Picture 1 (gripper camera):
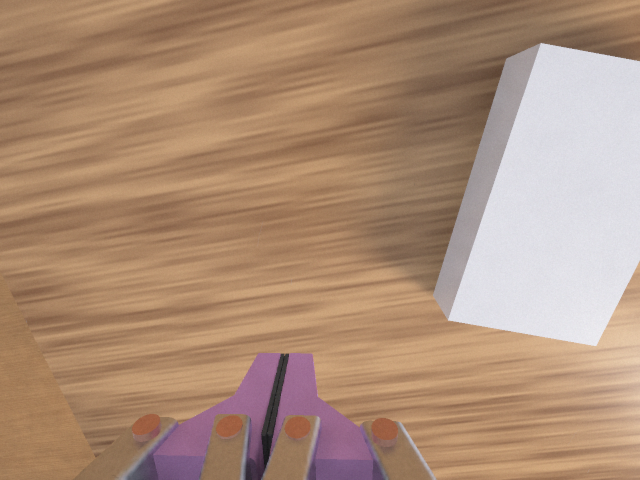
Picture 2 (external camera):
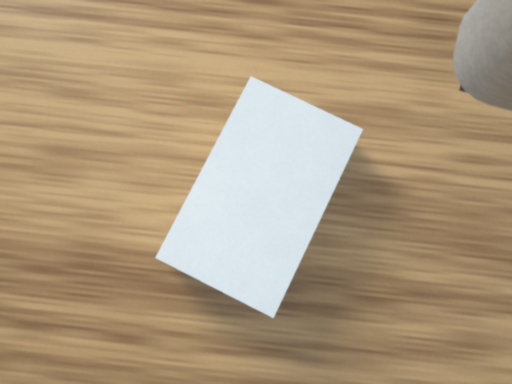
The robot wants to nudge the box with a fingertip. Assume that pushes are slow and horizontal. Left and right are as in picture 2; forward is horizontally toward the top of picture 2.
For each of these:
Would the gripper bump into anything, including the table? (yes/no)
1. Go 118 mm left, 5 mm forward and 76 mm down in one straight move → yes
